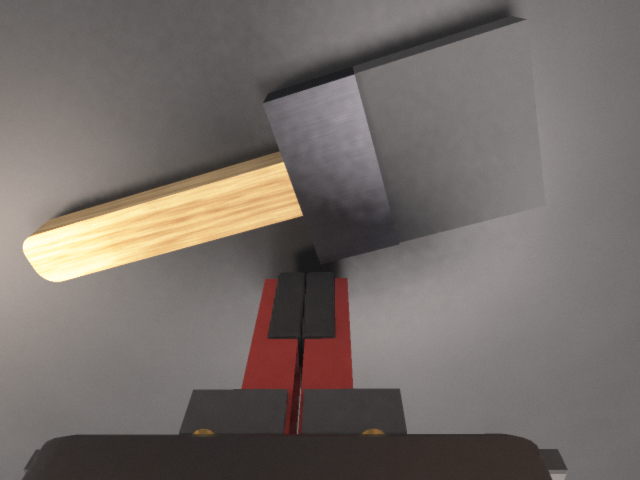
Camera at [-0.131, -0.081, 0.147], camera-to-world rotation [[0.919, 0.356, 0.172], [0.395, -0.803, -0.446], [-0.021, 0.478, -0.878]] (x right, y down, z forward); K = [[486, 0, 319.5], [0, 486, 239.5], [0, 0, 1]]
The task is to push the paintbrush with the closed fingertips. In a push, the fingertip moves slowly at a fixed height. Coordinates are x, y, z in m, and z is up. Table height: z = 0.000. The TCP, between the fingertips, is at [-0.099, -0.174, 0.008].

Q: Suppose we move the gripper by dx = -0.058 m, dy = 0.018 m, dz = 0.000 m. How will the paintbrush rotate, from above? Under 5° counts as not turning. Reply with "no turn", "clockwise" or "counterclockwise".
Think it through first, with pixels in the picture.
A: The push goes from [307, 296] to [157, 191].
In the picture, it goes mostly left.
The center of mass is at [316, 176].
The push's line passes below the center of mass.
Pushing left, below the center of mass, turns it clockwise.
Answer: clockwise
